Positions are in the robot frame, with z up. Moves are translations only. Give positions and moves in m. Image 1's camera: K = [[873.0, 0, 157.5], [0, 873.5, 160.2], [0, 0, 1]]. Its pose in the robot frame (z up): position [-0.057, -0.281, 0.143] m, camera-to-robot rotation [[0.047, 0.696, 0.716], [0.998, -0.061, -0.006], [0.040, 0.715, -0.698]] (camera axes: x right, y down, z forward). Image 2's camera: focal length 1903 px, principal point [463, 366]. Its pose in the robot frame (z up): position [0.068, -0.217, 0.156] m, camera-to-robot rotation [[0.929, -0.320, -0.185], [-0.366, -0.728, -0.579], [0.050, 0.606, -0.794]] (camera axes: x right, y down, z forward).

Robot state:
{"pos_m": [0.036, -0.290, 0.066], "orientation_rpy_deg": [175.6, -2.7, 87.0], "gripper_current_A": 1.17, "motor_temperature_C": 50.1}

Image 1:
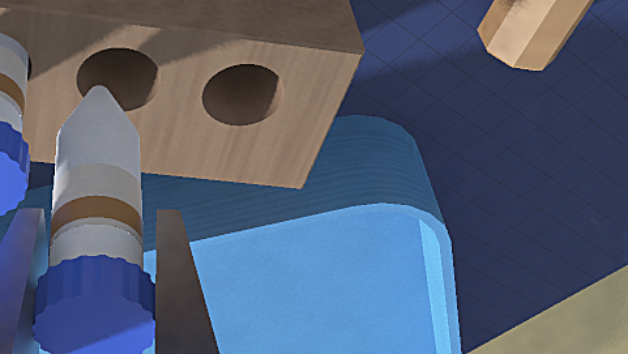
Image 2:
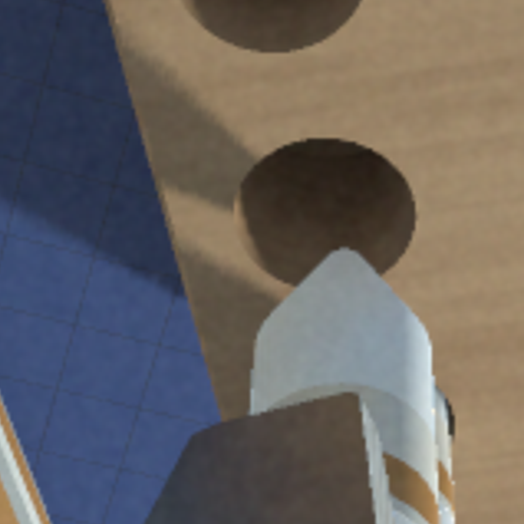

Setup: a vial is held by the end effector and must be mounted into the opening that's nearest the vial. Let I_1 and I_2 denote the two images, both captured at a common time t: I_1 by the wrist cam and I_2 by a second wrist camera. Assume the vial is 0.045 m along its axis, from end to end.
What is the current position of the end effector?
[0.036, -0.290, 0.066]
